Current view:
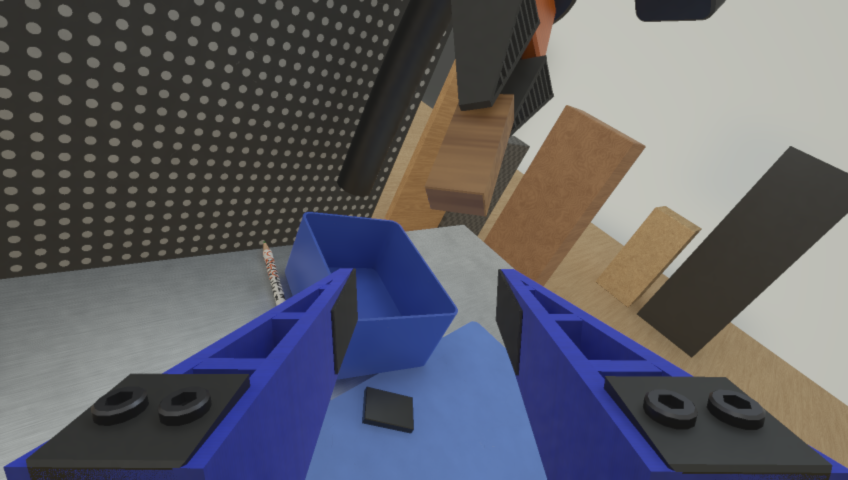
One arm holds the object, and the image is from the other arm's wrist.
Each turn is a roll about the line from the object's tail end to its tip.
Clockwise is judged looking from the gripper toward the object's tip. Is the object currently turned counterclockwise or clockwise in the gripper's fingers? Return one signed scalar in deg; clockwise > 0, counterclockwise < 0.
-12.4
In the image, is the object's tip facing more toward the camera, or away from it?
Toward
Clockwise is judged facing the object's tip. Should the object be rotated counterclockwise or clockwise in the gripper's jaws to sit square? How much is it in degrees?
Counterclockwise, 12.4°
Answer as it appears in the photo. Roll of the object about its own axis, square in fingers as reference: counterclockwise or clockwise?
Clockwise
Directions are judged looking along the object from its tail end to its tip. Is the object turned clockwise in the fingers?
No
